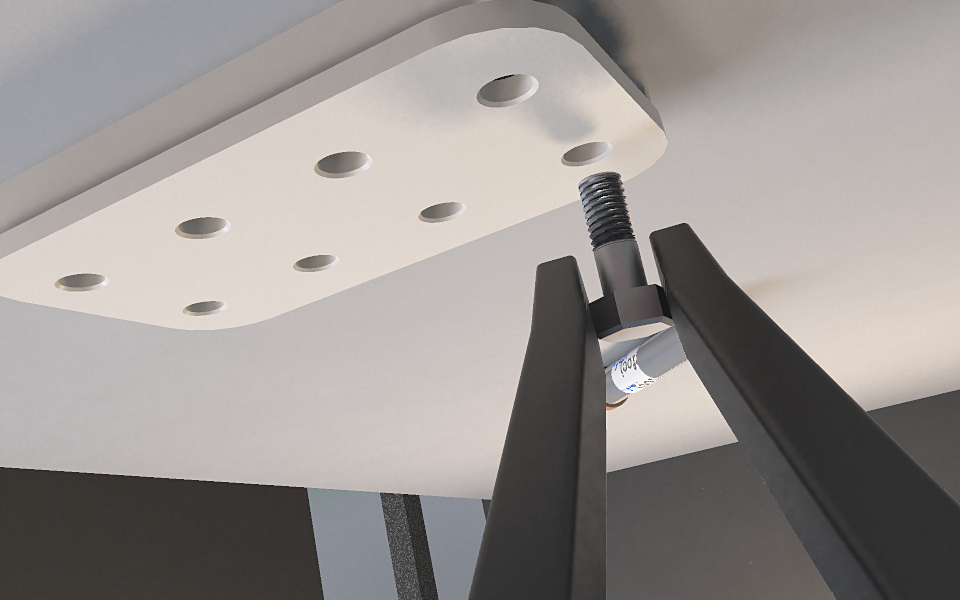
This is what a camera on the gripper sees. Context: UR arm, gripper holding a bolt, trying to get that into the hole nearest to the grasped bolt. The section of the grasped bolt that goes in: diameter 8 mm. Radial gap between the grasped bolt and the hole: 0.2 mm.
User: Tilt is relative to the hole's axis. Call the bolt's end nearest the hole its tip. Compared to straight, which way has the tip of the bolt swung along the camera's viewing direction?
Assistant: Toward the camera
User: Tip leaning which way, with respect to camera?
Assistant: Toward the camera.
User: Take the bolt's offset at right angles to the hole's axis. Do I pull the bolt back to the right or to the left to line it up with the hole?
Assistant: left
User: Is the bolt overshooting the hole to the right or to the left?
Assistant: right
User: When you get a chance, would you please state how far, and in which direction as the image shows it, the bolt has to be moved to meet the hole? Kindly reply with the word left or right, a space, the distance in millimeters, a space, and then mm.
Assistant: left 1.0 mm
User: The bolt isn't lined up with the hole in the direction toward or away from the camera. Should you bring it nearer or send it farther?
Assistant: Farther
